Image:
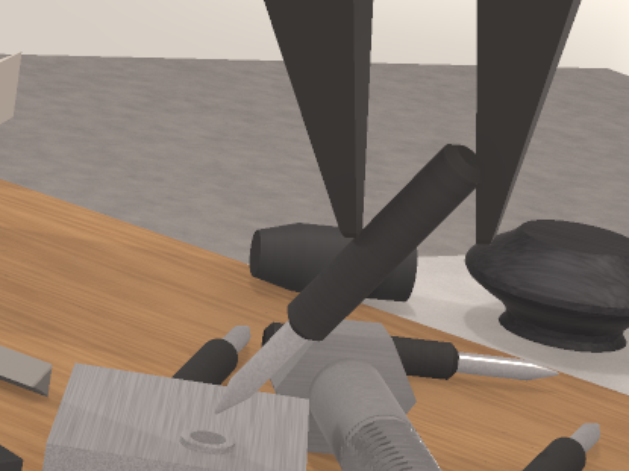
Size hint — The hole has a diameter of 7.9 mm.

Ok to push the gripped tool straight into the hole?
No. Swing the gripped tool's top 30° left and 18° to the far side, pivoting on its tip. Shift the gripped tool 1 mm left and 2 mm to the far side. Then guide it straight in.
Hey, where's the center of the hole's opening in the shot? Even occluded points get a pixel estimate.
(208, 437)
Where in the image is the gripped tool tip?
(215, 412)
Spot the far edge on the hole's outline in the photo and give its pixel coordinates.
(209, 431)
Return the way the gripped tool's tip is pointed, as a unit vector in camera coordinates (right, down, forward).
[-0.62, 0.64, 0.45]
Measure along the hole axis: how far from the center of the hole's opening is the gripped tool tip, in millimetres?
7 mm
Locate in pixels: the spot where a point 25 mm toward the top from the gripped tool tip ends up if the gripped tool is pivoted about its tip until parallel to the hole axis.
(233, 302)
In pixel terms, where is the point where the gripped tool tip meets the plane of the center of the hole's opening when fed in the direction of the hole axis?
(211, 441)
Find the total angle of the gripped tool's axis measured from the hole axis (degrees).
35
